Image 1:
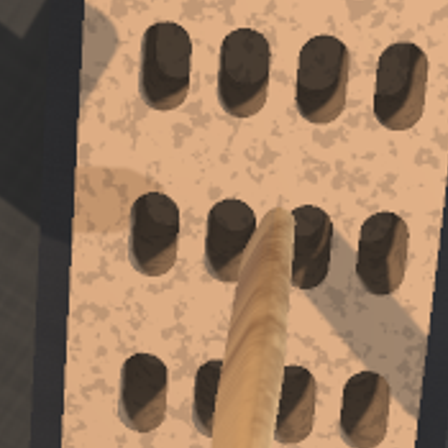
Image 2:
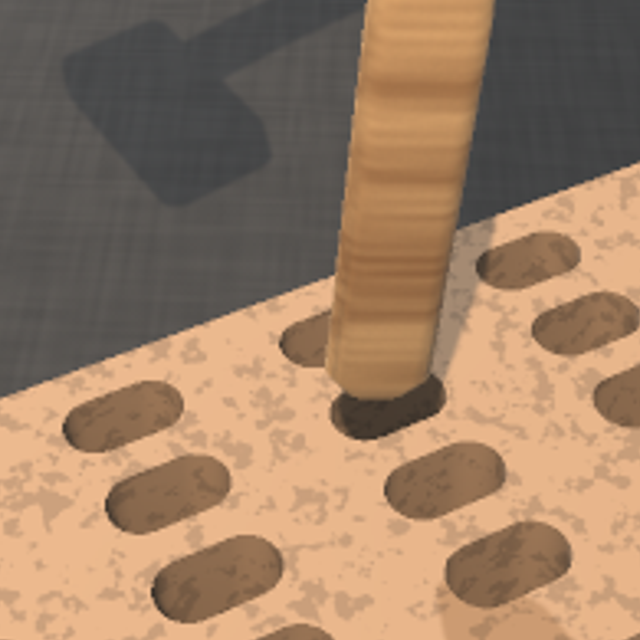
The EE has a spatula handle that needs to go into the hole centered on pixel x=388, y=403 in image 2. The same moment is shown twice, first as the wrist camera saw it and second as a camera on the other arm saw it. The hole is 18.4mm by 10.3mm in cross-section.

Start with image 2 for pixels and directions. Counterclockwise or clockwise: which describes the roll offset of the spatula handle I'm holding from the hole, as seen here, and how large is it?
Clockwise, 24°.

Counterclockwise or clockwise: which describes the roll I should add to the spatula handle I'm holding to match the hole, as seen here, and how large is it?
Counterclockwise, 24°.

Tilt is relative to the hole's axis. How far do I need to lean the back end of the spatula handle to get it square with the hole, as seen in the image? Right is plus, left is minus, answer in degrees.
-4°

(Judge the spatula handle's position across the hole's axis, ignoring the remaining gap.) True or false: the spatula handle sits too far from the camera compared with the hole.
False

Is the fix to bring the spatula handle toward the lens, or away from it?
Away from the lens, 10.9 mm.

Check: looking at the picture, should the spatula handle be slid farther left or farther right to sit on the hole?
Farther right

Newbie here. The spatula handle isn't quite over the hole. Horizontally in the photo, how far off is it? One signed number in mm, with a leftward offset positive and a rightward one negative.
+2.0 mm

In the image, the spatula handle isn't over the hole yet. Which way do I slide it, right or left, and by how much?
Right, 2.0 mm
